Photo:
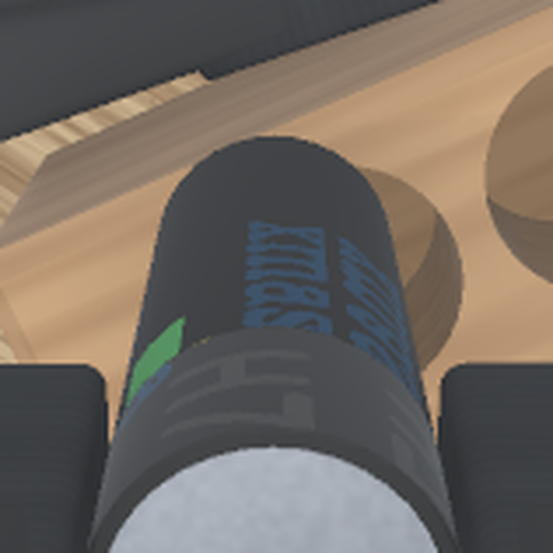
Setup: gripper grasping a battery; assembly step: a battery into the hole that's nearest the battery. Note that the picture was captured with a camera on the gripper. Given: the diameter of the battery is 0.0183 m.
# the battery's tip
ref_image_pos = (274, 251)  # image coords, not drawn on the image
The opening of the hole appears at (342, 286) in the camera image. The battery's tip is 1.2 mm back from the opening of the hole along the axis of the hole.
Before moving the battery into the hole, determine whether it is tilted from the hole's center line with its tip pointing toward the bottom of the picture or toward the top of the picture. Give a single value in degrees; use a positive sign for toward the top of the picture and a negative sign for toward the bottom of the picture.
2
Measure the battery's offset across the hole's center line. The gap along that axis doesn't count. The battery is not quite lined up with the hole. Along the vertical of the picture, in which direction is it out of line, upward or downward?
Upward
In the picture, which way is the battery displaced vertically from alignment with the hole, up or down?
Up
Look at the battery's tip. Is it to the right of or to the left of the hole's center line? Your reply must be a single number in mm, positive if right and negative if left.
-5
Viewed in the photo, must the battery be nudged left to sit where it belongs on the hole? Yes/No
No
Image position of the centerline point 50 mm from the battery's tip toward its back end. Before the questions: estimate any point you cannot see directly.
(274, 492)
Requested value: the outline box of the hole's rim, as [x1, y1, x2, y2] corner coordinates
[222, 165, 463, 401]
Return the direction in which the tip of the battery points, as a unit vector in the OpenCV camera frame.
[-0.02, -0.39, 0.92]
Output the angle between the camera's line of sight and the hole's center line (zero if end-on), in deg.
14°
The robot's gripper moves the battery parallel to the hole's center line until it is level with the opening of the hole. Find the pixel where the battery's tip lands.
(274, 248)
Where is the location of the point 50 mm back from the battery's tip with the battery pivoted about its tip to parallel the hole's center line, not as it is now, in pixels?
(274, 457)
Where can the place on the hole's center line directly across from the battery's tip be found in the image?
(343, 290)
